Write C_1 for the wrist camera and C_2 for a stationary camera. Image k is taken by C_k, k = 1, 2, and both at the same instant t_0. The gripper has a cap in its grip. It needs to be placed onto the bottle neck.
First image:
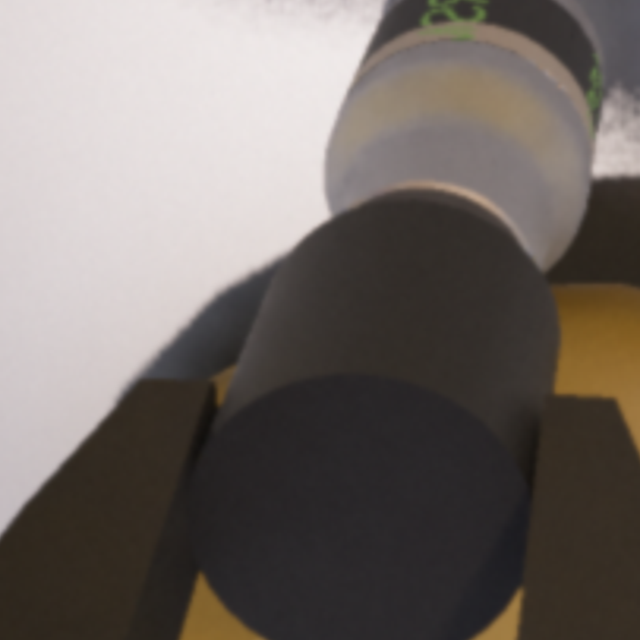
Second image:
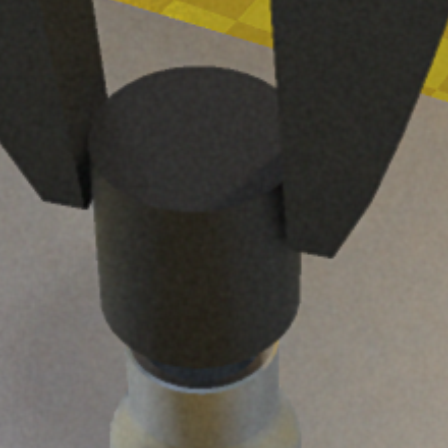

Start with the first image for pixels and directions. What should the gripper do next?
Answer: It's lined up and straight, so guide it straight on.
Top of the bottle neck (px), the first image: (425, 285)
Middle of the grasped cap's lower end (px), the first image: (413, 330)
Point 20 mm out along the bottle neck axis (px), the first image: (383, 432)
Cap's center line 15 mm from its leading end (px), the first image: (381, 448)
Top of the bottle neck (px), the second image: (201, 332)
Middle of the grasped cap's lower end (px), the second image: (199, 294)
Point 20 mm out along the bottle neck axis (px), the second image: (197, 203)
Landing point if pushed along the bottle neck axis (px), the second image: (201, 334)
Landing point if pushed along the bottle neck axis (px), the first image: (425, 287)
